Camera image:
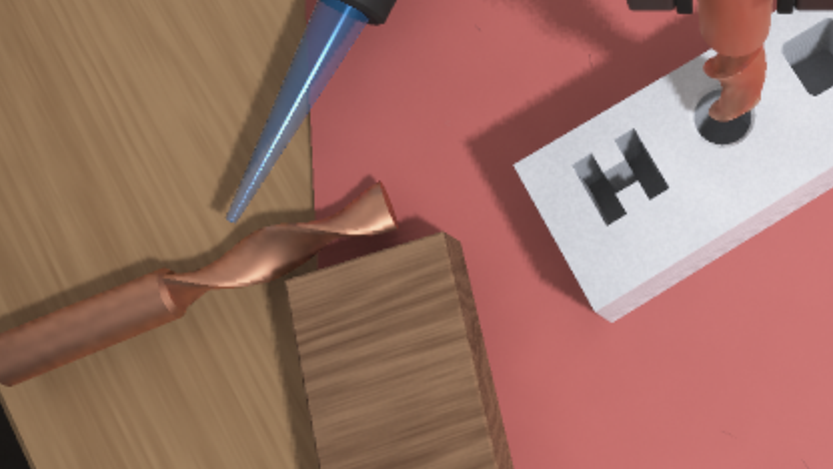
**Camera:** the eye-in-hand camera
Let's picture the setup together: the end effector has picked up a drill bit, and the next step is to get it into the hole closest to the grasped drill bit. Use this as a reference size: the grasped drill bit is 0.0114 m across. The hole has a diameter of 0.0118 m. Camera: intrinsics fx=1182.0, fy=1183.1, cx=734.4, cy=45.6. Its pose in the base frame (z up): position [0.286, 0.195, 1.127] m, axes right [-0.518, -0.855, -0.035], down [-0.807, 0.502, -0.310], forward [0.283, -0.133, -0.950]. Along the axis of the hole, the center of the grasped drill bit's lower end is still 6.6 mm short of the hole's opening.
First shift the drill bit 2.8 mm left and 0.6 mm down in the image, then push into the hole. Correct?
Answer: Yes. It's already straight, so go ahead.
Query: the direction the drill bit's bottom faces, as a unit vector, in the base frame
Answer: [0.02, 0.03, -1.00]
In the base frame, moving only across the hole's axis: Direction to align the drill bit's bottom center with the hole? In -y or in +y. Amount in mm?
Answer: +y, 2.7 mm
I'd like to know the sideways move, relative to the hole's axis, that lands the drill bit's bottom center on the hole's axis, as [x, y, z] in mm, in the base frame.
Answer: [0.9, 2.7, 0.0]
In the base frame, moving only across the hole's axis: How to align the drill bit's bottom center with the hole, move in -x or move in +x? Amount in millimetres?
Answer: +x, 0.9 mm
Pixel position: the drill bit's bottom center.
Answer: (734, 104)
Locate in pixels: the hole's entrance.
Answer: (722, 115)
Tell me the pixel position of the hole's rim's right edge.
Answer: (751, 115)
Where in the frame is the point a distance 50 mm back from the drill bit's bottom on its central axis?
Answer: (734, 20)
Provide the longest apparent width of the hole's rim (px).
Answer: 58 px
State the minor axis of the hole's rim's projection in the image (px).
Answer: 56 px
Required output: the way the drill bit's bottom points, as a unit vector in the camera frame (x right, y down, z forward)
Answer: [0.00, 0.31, 0.95]
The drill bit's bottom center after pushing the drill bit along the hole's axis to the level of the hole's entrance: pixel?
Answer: (736, 112)
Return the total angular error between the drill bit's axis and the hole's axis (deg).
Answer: 2°
